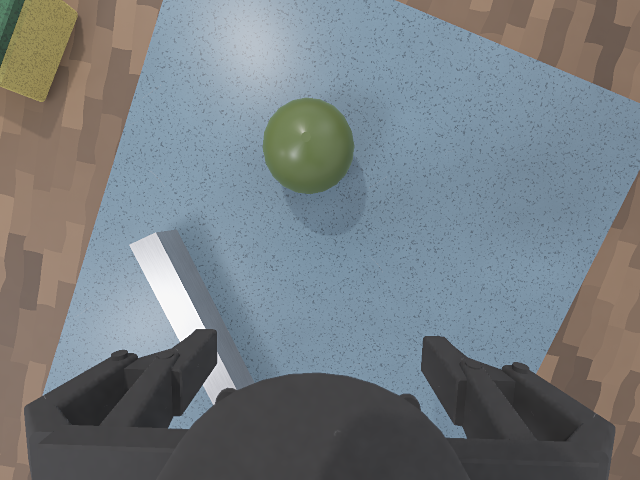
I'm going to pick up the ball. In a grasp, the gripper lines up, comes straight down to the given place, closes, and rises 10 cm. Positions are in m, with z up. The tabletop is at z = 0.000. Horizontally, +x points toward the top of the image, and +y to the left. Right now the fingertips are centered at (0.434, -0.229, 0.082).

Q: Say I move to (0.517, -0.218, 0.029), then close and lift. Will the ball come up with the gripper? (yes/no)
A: yes

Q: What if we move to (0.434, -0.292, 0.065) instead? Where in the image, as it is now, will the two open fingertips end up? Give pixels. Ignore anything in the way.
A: (365, 330) and (545, 336)

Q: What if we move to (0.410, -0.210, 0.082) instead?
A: (176, 400) and (375, 406)

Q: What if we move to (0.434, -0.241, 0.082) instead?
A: (247, 347) and (451, 353)

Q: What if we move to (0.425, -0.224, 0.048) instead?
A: (232, 332) and (390, 337)

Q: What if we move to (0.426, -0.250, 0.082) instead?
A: (269, 365) and (472, 372)

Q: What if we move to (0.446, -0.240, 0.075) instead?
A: (247, 313) and (443, 318)

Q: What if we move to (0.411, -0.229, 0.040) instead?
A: (246, 350) and (394, 355)

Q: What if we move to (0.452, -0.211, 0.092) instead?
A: (158, 313) and (385, 320)
